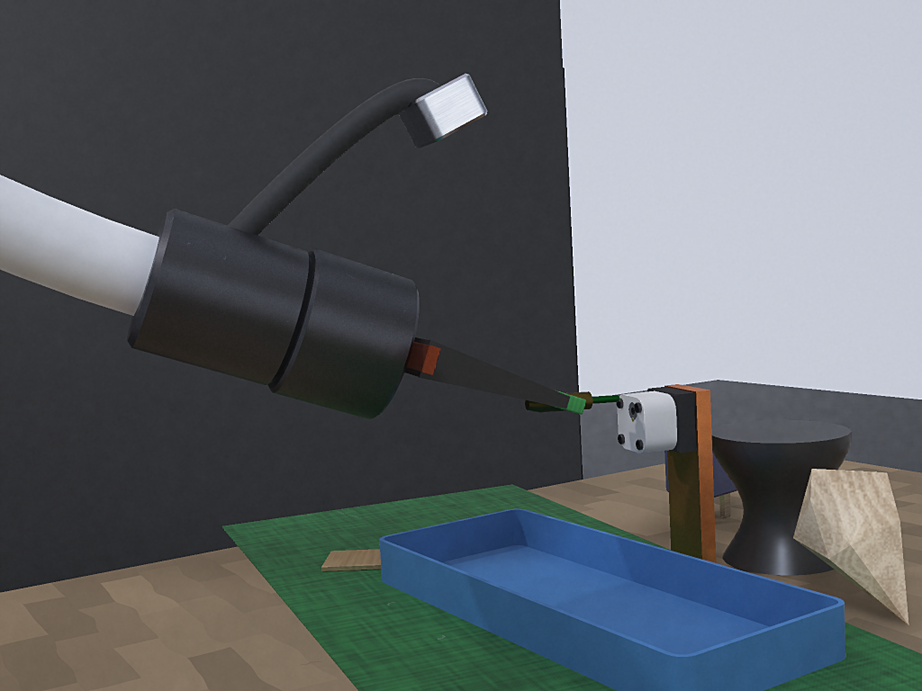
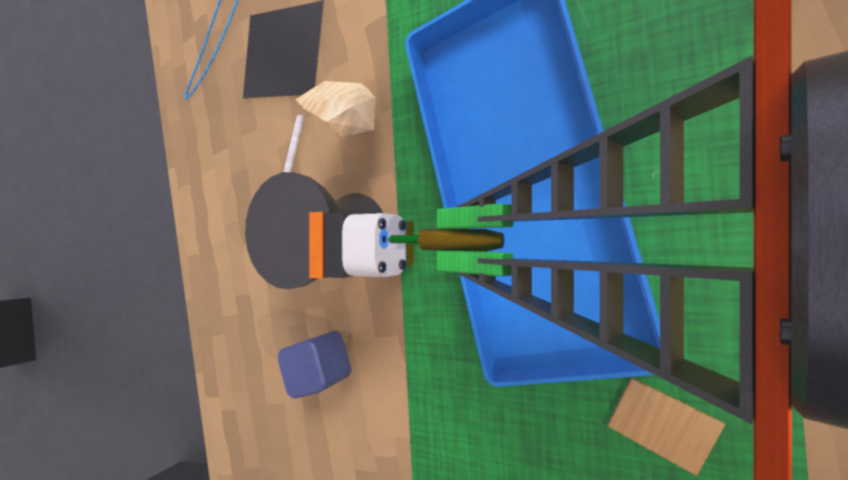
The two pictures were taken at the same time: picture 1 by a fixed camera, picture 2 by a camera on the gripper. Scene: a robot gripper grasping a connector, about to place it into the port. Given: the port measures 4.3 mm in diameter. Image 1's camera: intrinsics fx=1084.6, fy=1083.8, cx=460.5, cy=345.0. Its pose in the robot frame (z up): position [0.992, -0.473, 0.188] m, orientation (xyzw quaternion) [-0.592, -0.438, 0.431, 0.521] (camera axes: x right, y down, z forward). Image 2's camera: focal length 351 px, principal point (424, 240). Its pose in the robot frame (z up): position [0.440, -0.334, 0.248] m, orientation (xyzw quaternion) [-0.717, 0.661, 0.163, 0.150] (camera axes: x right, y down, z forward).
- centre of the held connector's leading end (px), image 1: (618, 398)
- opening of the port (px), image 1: (632, 411)
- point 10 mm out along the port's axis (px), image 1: (616, 412)
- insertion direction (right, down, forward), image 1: [0.95, -0.08, 0.32]
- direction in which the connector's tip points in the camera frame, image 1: [0.95, -0.04, 0.31]
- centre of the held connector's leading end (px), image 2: (390, 239)
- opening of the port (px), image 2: (384, 239)
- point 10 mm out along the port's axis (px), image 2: (401, 239)
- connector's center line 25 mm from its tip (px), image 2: (437, 239)
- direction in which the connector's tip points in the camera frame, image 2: [-0.89, -0.01, 0.46]
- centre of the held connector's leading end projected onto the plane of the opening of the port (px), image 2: (375, 239)
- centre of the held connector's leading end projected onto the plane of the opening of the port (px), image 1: (632, 397)

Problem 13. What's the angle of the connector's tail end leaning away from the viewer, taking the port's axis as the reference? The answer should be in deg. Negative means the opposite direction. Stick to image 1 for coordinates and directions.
0

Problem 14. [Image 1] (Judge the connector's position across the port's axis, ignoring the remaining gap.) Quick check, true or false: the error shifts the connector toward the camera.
True

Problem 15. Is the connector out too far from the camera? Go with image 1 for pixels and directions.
No

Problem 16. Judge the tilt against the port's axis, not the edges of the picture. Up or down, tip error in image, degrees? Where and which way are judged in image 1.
Down 2°

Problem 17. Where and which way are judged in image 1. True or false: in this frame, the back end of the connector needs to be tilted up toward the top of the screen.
False
